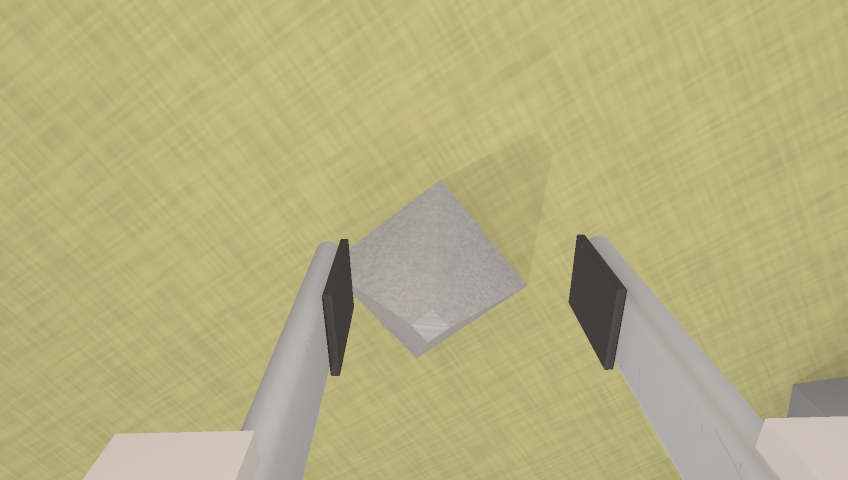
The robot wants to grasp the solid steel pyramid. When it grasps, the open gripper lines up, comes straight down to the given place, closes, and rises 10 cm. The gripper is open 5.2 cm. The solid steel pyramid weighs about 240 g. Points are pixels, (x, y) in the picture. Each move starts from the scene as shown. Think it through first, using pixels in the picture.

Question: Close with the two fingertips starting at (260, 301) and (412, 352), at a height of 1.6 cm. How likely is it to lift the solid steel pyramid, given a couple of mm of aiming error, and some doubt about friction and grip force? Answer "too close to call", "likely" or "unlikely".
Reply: Way in: a finger hits the solid steel pyramid at (424, 346).
Answer: unlikely

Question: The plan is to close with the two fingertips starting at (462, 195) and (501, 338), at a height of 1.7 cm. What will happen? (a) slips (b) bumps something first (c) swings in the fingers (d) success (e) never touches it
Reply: Way in: clear.
The fingers overlap it by 0.8 cm from their tips.
They meet a corner or a slope.
That's too steep for friction to hold.
Answer: a
